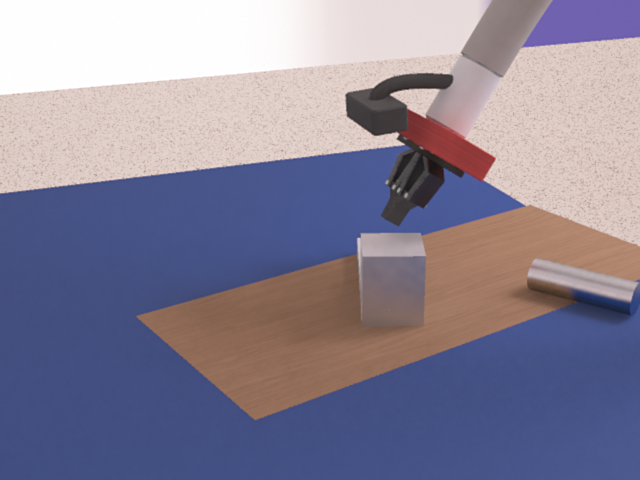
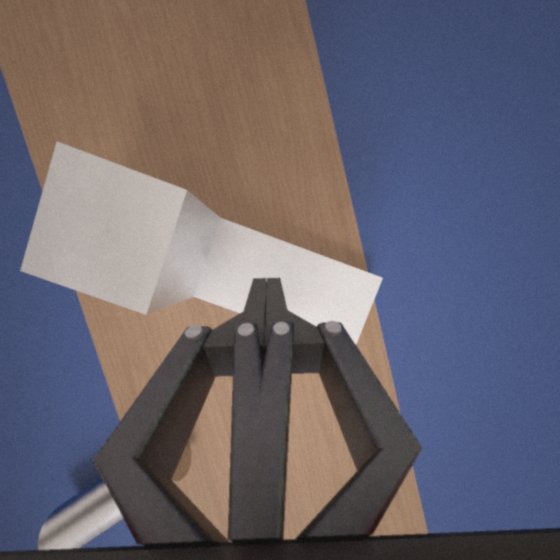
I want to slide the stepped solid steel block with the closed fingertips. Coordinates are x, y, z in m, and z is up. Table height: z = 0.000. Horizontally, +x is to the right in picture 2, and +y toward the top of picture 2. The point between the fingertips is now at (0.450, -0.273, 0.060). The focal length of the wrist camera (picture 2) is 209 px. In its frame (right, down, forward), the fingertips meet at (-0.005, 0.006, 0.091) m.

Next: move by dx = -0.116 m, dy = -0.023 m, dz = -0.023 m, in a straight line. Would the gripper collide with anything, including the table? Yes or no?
Yes

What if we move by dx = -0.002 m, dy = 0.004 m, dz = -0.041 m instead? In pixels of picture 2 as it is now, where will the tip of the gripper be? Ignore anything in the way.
(268, 278)
